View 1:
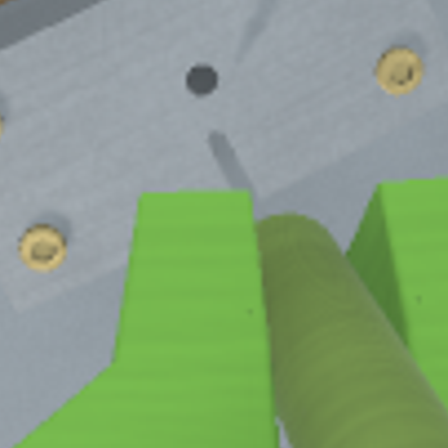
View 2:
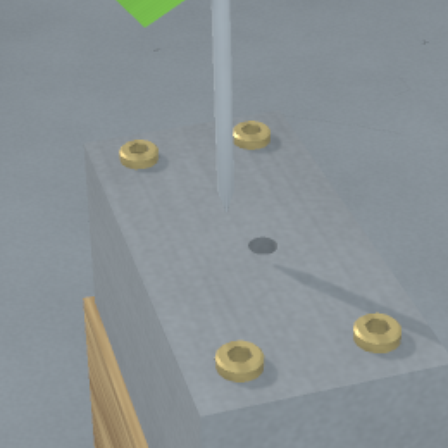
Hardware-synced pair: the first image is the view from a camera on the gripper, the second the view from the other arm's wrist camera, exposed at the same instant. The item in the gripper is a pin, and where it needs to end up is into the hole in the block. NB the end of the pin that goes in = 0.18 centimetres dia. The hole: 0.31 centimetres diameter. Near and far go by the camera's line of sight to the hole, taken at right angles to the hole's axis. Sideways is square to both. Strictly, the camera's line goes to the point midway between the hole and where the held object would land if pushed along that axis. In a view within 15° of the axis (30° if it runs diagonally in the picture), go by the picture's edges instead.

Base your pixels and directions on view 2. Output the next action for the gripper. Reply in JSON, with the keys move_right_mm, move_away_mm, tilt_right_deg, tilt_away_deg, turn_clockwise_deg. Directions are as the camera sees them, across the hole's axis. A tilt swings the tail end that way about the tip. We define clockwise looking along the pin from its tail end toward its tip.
{"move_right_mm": 3.8, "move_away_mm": -0.1, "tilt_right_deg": 1, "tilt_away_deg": 0, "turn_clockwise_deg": 0}
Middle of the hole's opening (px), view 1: (202, 80)
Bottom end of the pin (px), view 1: (212, 131)
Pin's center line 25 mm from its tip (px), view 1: (267, 237)
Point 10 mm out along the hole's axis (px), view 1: (218, 109)
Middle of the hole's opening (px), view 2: (262, 245)
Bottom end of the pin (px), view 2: (226, 210)
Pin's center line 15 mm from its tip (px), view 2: (223, 86)
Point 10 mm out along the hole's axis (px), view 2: (263, 166)
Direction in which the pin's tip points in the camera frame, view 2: [0.05, 0.87, 0.49]
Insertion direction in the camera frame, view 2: [0.04, 0.87, 0.49]
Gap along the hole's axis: 4.4 mm
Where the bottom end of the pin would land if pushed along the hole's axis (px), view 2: (227, 244)
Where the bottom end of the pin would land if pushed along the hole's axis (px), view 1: (205, 118)

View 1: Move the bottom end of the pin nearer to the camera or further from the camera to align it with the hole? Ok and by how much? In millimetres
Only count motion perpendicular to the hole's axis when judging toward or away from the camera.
3.5 mm nearer

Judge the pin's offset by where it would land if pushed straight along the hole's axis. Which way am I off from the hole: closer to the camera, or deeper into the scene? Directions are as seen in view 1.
Deeper into the scene.
